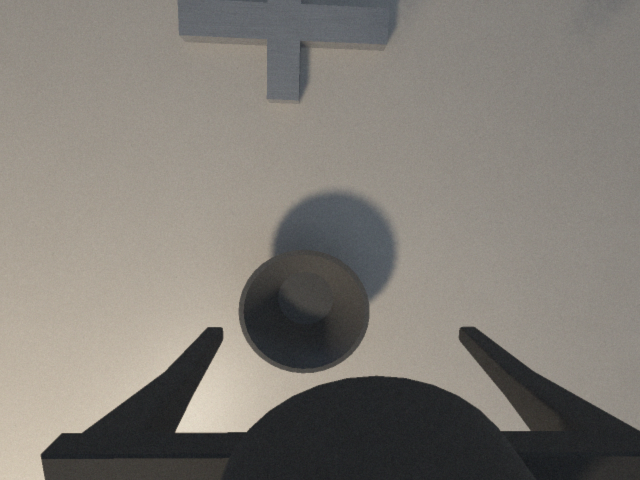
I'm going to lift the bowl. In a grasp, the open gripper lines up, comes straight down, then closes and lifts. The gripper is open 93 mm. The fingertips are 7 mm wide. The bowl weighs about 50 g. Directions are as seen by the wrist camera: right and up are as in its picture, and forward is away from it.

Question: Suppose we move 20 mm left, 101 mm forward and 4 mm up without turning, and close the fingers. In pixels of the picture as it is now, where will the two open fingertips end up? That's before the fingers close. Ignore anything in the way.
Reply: [237, 287] and [369, 287]

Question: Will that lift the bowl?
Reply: Yes
